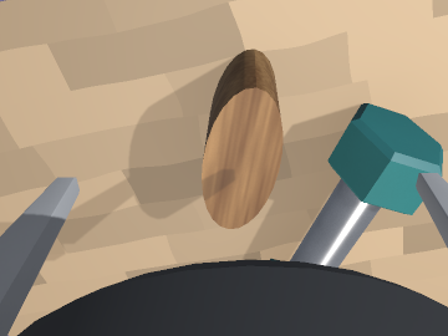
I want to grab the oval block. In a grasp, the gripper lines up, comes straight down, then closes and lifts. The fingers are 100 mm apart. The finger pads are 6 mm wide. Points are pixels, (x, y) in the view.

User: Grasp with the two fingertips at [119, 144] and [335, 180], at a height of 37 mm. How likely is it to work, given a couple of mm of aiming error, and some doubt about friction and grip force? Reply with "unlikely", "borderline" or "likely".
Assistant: borderline
